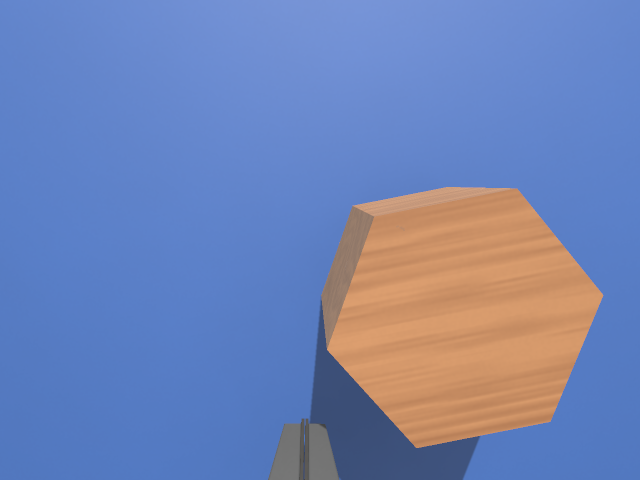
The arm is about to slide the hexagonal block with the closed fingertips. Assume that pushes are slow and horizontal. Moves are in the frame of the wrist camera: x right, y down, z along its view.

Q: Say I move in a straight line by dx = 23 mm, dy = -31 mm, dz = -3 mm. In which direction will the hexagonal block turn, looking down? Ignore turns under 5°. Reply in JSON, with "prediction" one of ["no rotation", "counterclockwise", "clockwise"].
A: {"prediction": "no rotation"}

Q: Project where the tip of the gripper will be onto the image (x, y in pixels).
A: [399, 317]

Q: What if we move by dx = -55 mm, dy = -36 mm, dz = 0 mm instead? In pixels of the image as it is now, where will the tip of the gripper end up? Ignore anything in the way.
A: [80, 296]
